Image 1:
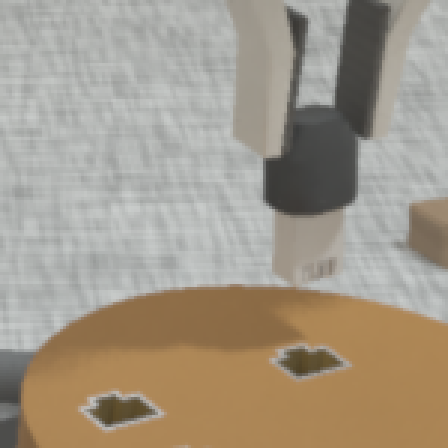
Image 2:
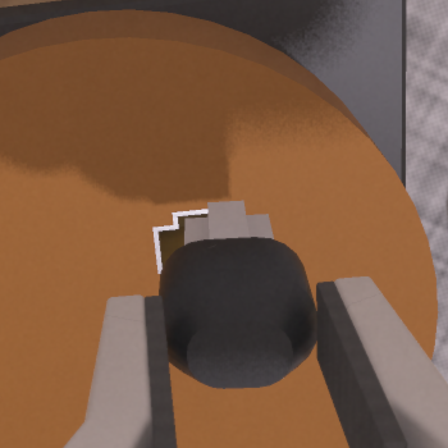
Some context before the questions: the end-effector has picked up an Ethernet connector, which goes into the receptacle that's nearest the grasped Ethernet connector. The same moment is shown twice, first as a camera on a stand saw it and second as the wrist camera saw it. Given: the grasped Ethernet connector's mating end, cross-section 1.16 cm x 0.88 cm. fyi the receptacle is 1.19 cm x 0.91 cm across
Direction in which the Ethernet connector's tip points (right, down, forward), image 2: [0.08, -0.34, 0.94]
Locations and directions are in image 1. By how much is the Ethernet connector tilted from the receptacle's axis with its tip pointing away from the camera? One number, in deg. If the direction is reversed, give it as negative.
0
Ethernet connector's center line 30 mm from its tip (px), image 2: [238, 345]
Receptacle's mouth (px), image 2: [197, 246]
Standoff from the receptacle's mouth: 13.9 mm
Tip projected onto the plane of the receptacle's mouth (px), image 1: [300, 339]
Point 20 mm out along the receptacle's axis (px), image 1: [322, 266]
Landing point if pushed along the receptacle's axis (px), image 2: [218, 198]
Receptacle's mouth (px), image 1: [310, 363]
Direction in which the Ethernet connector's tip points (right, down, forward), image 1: [0.02, 0.96, 0.27]
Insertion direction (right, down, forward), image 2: [0.02, -0.39, 0.92]
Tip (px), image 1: [307, 273]
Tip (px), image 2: [227, 237]
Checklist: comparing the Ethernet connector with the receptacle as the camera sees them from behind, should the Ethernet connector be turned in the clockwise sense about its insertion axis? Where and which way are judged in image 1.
No
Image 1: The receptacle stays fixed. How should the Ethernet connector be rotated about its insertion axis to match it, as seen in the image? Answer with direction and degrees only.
counterclockwise 2 degrees
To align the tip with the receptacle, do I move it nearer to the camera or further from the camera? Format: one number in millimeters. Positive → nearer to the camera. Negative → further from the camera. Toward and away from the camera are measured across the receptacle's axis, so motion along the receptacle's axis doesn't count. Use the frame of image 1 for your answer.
+8.7
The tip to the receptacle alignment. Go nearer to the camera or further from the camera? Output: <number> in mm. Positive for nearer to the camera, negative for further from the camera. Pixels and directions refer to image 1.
+8.7
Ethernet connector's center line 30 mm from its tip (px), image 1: [312, 125]
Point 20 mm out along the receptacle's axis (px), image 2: [206, 311]
